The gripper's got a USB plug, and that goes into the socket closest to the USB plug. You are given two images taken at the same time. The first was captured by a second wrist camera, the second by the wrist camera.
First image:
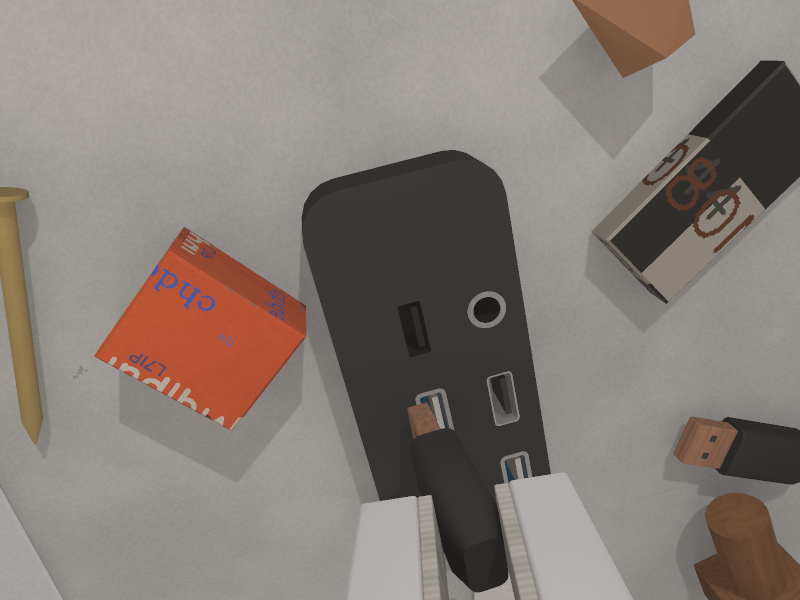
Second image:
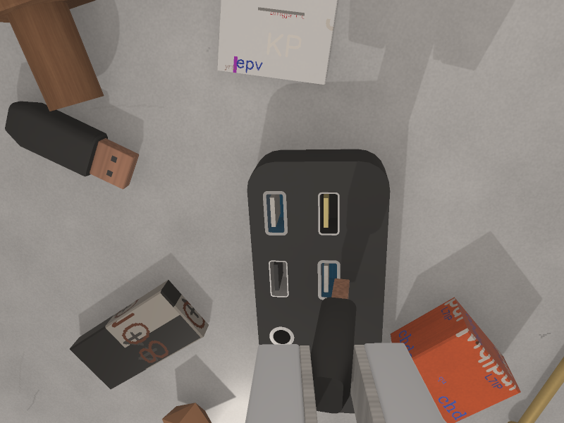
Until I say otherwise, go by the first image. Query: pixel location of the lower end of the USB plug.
x=421, y=427
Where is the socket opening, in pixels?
x=435, y=418
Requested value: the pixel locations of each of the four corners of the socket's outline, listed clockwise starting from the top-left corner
x=419, y=397, x=441, y=391, x=451, y=437, x=430, y=443
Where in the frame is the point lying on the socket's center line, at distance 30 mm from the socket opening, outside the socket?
x=468, y=506
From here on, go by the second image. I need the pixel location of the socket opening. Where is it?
x=328, y=280
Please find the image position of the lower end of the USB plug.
x=341, y=295
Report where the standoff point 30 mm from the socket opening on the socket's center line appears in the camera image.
x=325, y=343
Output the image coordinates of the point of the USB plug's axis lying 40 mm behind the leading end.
x=327, y=393
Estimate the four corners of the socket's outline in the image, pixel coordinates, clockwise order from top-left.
x=320, y=262, x=337, y=263, x=336, y=297, x=321, y=297
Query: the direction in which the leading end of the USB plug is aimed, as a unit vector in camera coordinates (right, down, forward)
[0.20, -0.37, 0.91]
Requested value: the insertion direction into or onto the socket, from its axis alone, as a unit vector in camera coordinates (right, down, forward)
[0.12, -0.38, 0.92]
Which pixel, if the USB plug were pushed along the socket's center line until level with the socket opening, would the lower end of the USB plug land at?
x=341, y=286
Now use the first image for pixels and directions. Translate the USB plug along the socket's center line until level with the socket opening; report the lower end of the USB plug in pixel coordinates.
x=417, y=415
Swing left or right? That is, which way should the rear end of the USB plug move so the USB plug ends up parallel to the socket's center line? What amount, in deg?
left, 4 deg
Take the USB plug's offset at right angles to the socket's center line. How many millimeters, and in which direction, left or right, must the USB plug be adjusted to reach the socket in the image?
3.7 mm, right
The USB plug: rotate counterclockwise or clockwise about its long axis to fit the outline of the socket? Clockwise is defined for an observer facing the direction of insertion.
counterclockwise
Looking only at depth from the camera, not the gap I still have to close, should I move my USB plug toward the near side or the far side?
Toward the far side.
